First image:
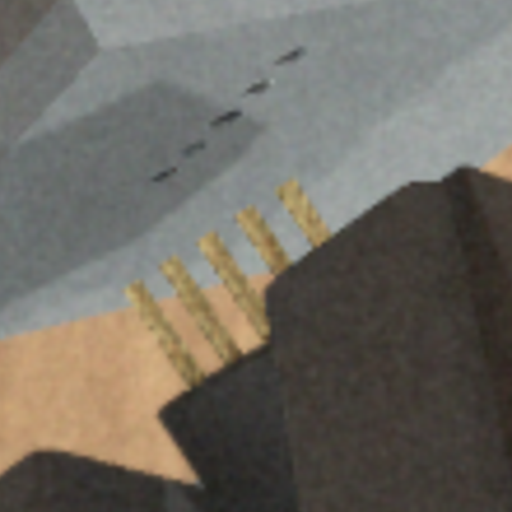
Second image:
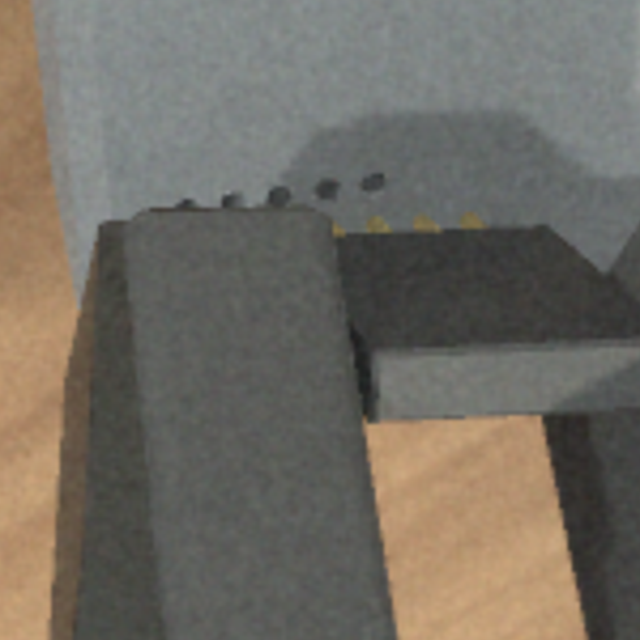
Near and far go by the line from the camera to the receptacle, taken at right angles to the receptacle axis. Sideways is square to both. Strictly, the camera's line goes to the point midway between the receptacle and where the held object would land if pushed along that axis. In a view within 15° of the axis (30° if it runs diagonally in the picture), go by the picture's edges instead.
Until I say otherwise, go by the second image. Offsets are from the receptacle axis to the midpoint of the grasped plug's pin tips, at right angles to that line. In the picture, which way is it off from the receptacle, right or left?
right

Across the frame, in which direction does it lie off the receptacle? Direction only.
right

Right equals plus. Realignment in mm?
-4.2 mm

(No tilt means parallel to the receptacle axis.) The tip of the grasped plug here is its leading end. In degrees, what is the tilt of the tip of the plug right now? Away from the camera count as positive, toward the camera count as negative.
+13°

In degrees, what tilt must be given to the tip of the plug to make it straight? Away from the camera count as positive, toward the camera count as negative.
-13°

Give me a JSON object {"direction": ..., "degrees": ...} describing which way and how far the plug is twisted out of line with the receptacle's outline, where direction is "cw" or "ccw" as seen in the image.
{"direction": "cw", "degrees": 9}

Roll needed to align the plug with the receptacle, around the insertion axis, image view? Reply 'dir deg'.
ccw 9

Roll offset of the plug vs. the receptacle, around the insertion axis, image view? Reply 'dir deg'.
cw 9

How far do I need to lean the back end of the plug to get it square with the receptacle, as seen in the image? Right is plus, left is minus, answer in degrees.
-9°

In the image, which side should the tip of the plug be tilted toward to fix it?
Right
